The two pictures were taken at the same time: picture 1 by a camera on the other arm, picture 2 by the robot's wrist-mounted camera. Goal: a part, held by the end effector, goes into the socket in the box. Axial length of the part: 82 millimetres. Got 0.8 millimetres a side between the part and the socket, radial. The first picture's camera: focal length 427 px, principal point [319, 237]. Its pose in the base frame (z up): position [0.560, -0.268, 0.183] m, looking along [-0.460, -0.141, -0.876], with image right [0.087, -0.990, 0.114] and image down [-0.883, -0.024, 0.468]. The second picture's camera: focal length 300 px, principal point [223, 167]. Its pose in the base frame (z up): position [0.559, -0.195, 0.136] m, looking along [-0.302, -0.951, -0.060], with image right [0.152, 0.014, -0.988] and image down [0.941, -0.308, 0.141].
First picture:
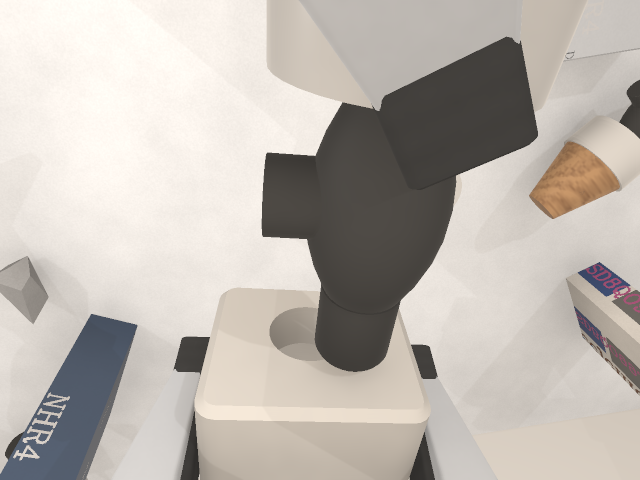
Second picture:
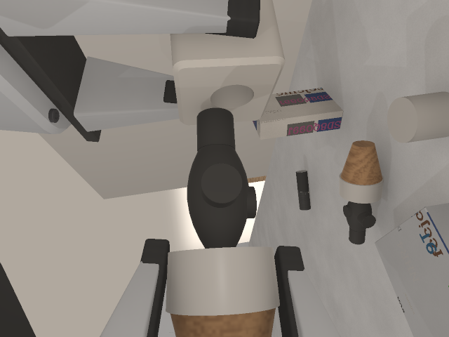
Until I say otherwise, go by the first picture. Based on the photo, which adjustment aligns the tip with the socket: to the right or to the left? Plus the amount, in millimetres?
Left, 7 mm
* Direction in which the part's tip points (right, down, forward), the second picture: [-0.05, -0.95, 0.31]
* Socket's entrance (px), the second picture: [232, 97]
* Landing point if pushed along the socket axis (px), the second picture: [214, 109]
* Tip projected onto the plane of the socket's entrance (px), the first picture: [348, 355]
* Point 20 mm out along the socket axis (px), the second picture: [240, 157]
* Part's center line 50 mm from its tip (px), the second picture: [221, 280]
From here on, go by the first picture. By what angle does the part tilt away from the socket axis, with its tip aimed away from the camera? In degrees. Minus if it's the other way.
4
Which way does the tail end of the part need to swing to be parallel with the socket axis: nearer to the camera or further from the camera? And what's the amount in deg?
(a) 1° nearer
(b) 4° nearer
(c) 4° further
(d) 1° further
c
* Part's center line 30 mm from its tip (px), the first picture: [382, 176]
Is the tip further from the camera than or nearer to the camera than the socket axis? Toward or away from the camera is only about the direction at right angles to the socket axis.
Nearer
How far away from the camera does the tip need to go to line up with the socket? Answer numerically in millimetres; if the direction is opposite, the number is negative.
4
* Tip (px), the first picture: [350, 343]
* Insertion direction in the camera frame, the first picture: [-0.09, 0.86, 0.49]
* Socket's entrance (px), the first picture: [308, 332]
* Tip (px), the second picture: [214, 116]
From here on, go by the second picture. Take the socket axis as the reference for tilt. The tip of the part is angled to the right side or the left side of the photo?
It is angled to the right side.
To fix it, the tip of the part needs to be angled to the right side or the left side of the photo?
It needs to be angled to the left side.
